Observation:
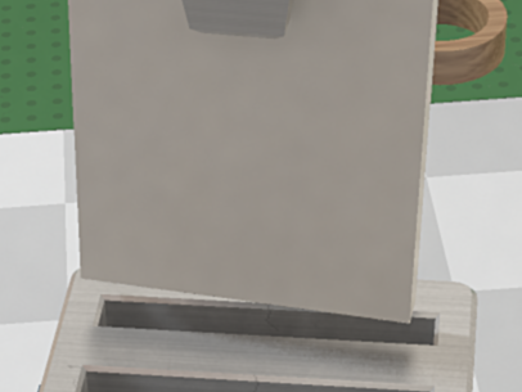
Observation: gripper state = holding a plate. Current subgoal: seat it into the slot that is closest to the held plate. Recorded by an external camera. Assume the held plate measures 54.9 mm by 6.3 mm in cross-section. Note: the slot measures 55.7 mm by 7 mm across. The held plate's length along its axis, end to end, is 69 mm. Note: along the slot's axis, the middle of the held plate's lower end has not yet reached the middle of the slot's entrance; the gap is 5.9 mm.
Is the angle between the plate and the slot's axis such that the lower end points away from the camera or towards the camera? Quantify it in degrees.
Towards, 4 deg
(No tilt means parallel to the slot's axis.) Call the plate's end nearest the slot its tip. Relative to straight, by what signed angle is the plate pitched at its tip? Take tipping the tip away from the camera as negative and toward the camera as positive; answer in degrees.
+4°
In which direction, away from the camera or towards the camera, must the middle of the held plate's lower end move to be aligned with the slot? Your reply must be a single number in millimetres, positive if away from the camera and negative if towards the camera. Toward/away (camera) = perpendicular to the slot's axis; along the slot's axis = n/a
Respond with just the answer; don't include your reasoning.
-0.5
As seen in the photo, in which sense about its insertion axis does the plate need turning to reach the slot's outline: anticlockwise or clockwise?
anticlockwise
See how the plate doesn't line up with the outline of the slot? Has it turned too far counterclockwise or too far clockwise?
clockwise
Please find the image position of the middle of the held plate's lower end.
(246, 290)
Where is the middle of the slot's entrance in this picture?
(265, 319)
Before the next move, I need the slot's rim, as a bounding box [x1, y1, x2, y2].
[97, 296, 435, 342]
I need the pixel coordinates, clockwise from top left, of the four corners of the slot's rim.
(104, 296), (435, 315), (433, 342), (97, 323)
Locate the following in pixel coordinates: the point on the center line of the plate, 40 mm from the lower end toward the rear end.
(249, 76)
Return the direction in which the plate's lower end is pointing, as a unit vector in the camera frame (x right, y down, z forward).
[0.01, 0.79, 0.61]
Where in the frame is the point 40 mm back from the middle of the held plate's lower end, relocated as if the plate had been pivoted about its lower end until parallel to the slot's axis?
(240, 87)
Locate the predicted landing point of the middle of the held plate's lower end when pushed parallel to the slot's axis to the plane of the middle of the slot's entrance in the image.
(247, 317)
